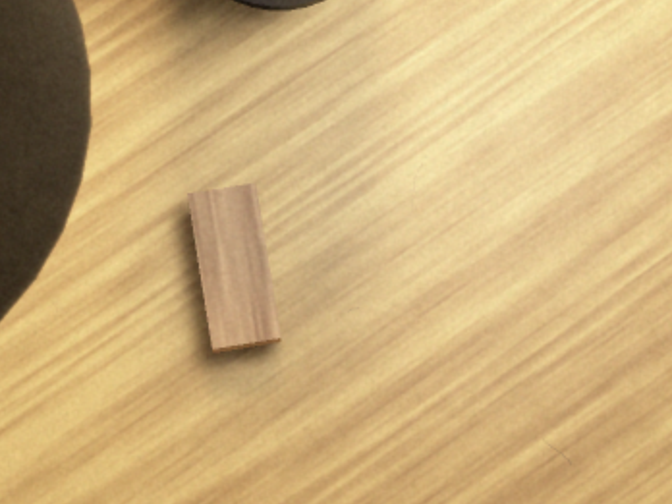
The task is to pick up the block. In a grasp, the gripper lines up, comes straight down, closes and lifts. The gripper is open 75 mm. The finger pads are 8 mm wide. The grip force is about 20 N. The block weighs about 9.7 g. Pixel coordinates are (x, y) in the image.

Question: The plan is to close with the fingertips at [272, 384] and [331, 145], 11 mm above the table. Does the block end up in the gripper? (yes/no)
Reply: no
